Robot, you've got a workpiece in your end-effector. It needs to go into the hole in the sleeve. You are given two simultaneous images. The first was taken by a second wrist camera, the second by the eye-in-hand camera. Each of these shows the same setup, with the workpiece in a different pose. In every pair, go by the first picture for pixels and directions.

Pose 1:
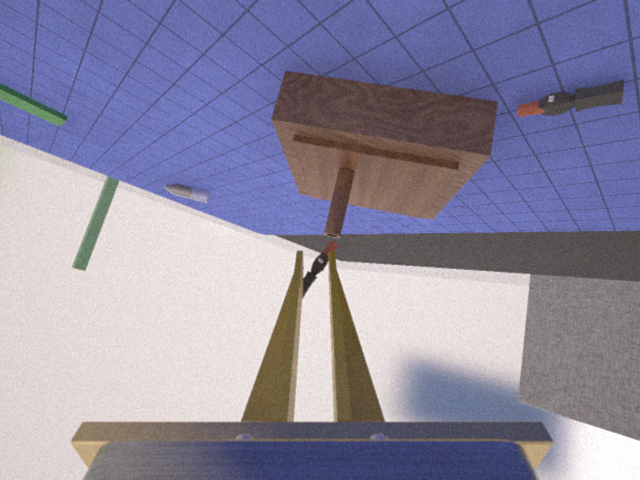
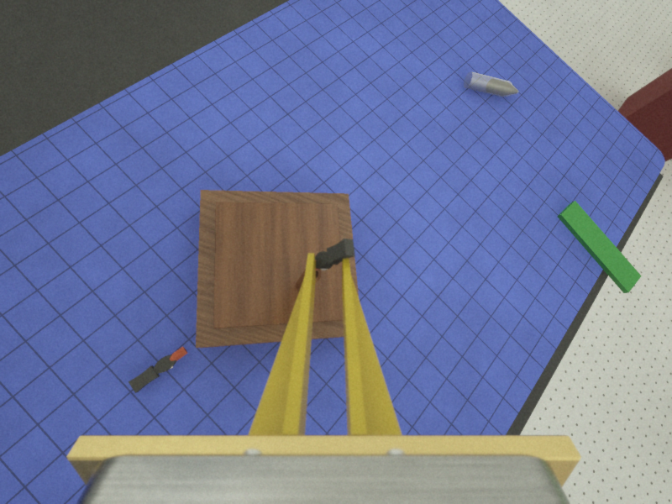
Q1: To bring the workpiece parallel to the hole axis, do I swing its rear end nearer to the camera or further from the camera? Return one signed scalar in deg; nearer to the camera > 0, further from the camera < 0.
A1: 5

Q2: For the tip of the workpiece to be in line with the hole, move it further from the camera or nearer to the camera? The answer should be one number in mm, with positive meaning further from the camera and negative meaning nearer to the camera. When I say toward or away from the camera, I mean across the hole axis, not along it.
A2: -2.2

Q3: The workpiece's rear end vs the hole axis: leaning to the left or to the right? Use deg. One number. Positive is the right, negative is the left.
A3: -21

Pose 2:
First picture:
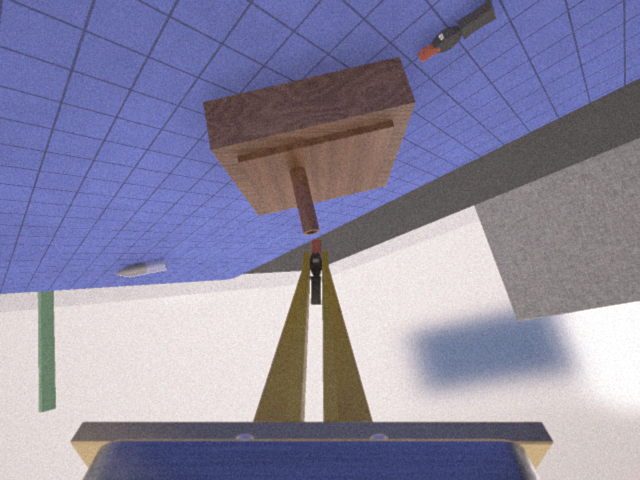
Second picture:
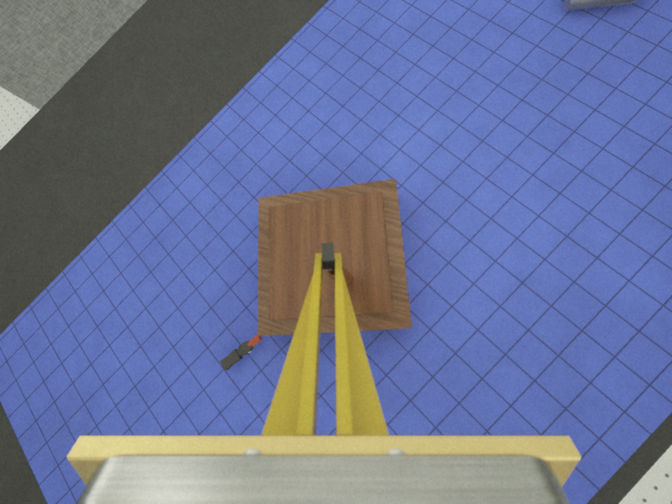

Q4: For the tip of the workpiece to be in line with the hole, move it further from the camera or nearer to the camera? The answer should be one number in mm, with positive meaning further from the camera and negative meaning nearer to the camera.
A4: -1.2

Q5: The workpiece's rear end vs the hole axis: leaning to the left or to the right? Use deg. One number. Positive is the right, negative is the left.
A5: -13

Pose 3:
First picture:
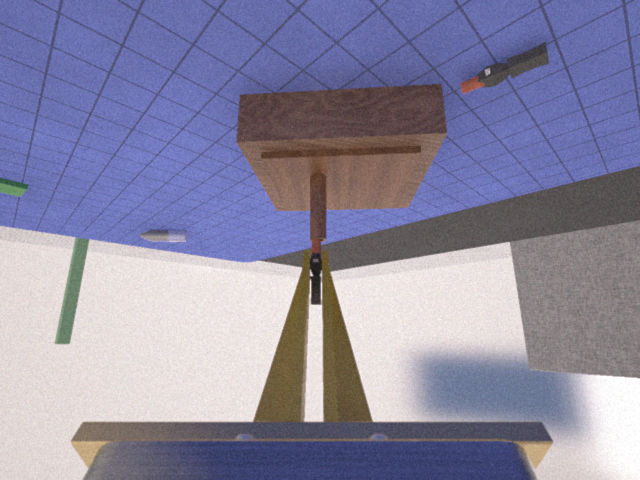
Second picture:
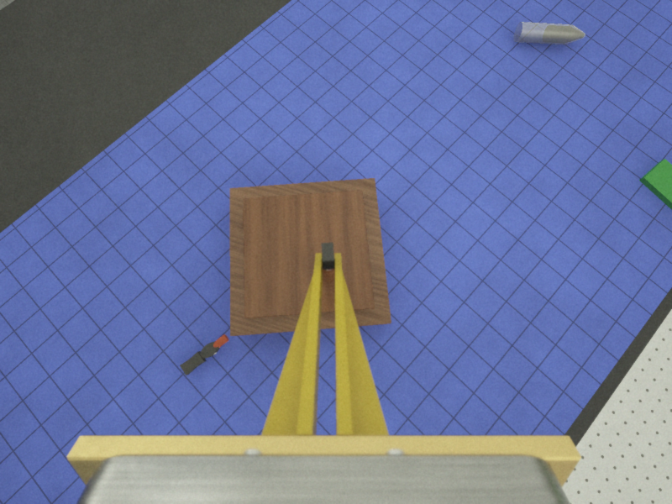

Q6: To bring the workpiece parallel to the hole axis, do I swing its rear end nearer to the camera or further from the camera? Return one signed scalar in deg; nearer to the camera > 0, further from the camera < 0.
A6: 0

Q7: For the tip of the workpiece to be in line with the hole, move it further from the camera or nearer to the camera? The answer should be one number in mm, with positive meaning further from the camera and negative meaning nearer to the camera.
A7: 0.8

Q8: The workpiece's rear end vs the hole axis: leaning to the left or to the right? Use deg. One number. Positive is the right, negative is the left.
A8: 0

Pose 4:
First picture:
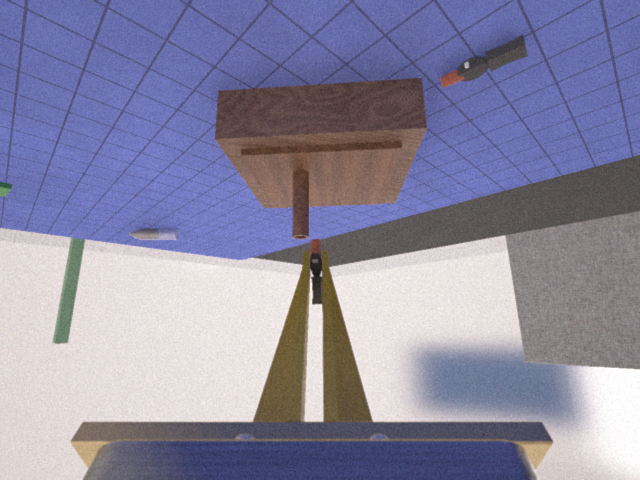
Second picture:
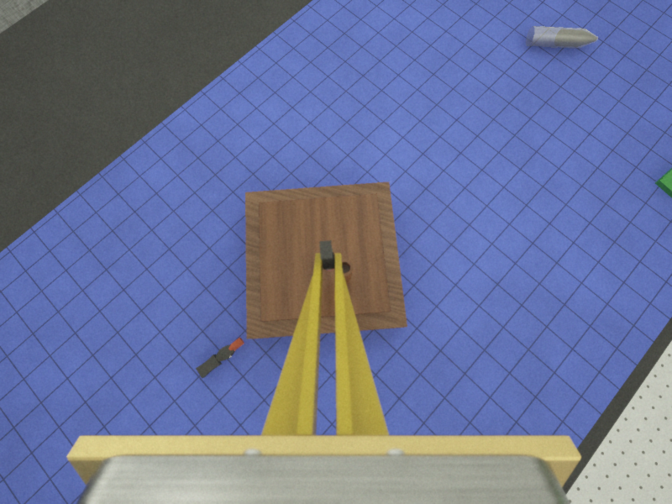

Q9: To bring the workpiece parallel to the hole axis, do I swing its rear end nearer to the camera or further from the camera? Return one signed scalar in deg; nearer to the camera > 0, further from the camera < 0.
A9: 1

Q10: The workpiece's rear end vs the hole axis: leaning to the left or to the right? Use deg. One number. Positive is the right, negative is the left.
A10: 2

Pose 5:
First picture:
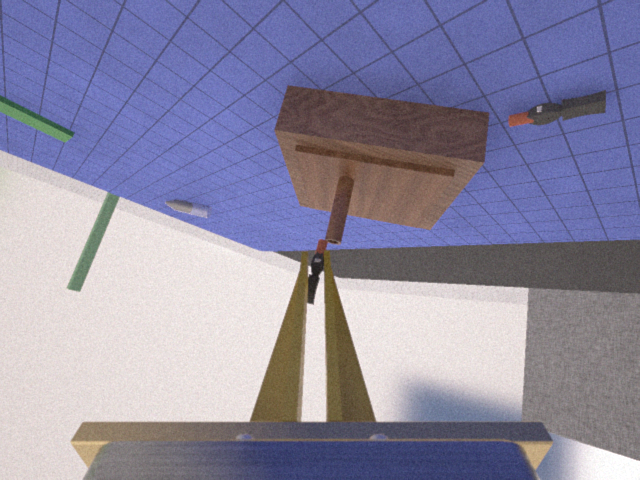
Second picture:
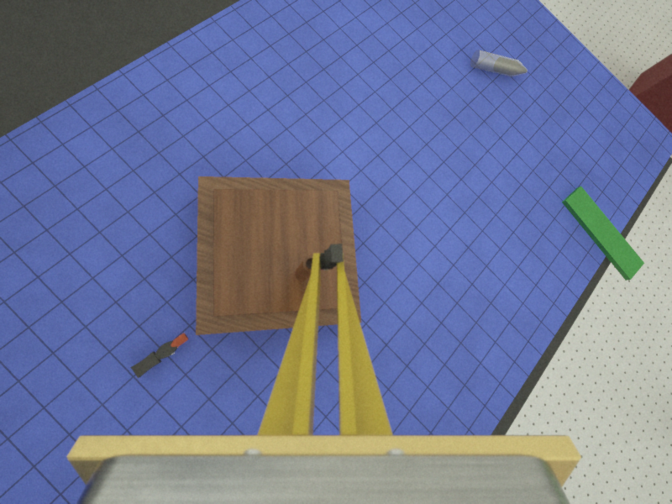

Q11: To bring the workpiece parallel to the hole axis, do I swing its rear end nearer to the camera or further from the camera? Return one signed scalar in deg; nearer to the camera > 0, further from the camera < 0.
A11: 0

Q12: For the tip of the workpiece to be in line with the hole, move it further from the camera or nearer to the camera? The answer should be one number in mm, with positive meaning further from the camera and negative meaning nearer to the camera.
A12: 0.6

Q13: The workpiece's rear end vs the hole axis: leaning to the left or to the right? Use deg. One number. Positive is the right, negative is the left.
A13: -1

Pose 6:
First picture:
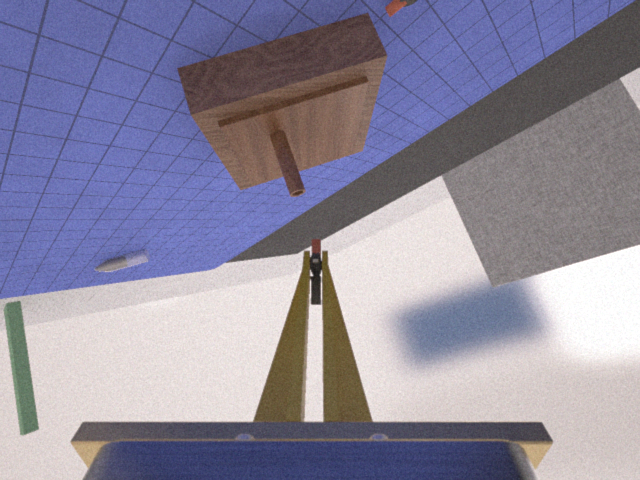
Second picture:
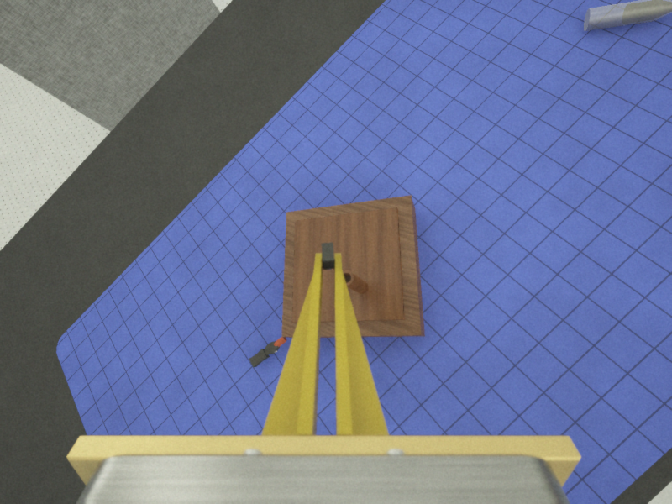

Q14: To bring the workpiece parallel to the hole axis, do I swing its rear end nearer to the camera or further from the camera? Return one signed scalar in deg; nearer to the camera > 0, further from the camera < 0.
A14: -4

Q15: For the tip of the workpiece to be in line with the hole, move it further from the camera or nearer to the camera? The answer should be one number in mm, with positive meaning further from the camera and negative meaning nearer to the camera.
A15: -1.5

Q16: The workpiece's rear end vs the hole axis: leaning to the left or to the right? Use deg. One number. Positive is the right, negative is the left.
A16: -19
